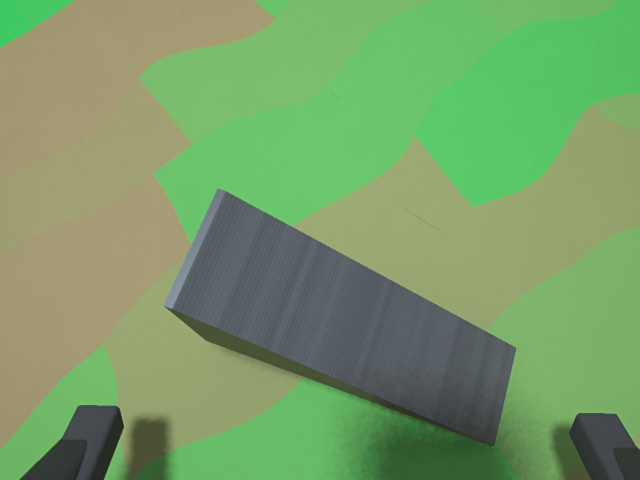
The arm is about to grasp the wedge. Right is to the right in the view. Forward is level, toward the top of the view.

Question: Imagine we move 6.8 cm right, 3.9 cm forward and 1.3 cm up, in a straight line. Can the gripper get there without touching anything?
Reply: No.

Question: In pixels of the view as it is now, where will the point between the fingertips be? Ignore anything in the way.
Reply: (629, 249)

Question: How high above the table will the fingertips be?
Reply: 3.9 cm

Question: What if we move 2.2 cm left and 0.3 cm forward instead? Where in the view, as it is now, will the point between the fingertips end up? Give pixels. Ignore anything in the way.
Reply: (258, 406)

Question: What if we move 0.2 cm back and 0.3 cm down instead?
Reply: (348, 429)

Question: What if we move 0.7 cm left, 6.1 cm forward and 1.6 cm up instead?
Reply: (322, 157)

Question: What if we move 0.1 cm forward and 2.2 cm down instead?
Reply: (342, 416)
